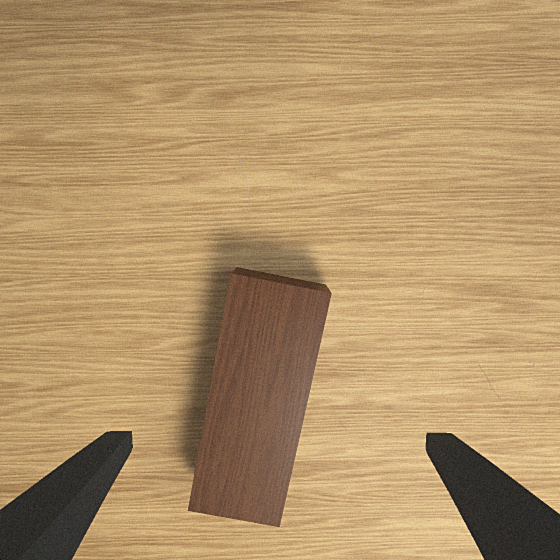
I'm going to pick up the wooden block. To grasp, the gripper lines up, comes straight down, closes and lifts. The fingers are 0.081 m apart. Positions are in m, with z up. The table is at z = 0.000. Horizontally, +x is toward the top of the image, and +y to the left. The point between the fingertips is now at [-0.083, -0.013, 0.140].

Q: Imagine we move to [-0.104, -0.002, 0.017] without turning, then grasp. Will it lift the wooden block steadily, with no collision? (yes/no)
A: yes
